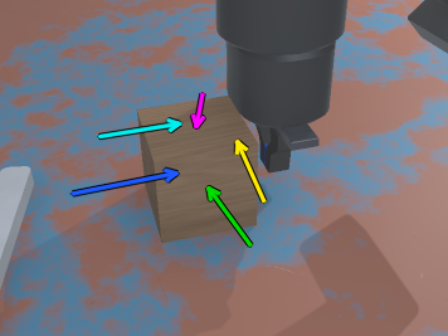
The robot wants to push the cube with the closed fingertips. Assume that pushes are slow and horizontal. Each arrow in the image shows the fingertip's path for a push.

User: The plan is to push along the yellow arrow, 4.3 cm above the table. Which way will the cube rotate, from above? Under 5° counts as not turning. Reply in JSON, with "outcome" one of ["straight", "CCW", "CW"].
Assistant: {"outcome": "CCW"}
